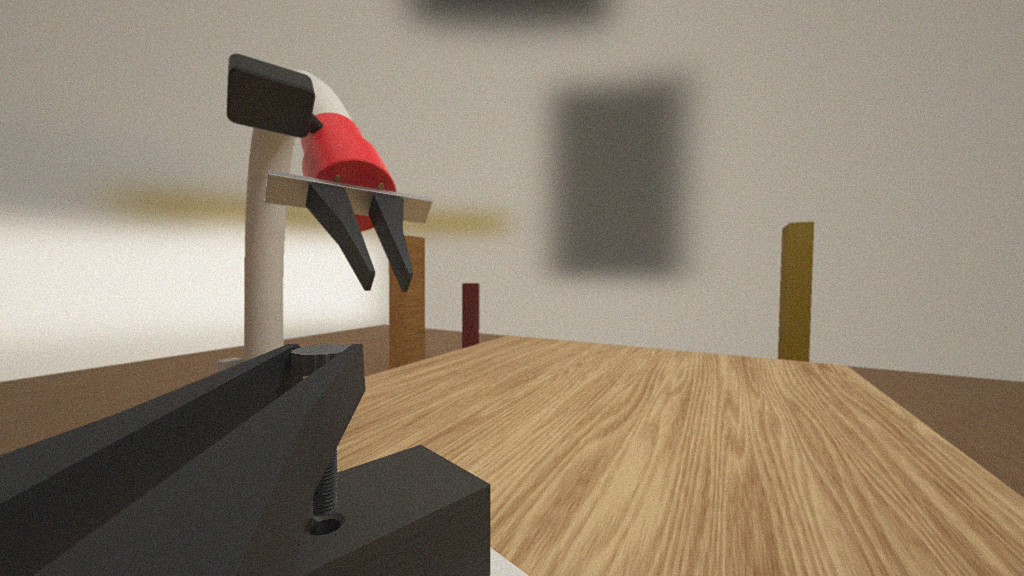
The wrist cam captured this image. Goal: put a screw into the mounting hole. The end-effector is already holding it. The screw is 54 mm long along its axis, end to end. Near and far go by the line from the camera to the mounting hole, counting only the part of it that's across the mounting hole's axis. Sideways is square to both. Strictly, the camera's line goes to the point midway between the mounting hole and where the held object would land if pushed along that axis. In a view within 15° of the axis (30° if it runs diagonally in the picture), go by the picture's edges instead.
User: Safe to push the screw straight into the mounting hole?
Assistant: Yes. It's lined up and straight, so guide it straight in.
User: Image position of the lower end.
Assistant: (325, 509)
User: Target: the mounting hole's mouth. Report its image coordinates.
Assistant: (325, 523)
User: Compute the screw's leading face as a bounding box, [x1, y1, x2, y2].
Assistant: [312, 503, 337, 516]
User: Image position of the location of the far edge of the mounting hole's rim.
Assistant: (325, 515)
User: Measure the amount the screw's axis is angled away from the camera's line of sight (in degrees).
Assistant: 61
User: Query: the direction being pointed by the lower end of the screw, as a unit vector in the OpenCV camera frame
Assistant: [-0.01, 1.00, 0.04]
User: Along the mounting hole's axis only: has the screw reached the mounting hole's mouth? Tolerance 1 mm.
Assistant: no
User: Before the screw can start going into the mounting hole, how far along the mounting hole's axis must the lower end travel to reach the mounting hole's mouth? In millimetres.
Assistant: 4.6 mm
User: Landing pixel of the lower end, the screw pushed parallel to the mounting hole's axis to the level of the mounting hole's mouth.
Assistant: (325, 523)
